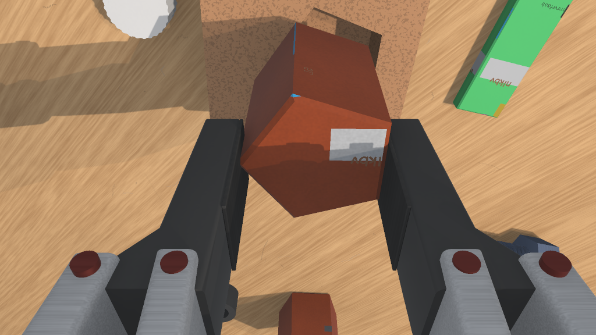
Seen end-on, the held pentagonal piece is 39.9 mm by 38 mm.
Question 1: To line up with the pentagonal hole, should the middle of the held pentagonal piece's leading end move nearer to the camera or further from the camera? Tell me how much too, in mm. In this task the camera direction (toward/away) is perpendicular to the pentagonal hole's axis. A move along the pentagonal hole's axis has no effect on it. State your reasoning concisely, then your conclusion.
Leading end at (315, 78), pentagonal hole at (327, 66)
Gap along the axis ≈ 6.2 mm
Pushed straight in, it lands at (314, 70)
Its miss has a component of 2.9 px further from the camera
Scale that way ≈ 2.6 px/mm
Offset = 2.9 / 2.6 = 1.1 mm
So: Nearer, 1.1 mm
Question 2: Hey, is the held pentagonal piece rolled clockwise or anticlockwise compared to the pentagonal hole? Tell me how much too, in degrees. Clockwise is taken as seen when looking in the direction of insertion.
Anticlockwise, 4°
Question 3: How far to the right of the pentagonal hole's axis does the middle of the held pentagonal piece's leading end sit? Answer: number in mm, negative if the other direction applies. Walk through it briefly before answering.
Leading end at (315, 78), pentagonal hole at (327, 66)
Gap along the axis ≈ 6.2 mm
Pushed straight in, it lands at (314, 70)
Its miss has a component of 13.3 px to the left
Scale that way ≈ 2.8 px/mm
Offset = 13.3 / 2.8 = 4.8 mm
So: -4.8
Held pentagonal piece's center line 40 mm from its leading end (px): (317, 145)
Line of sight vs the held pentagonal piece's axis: 26°
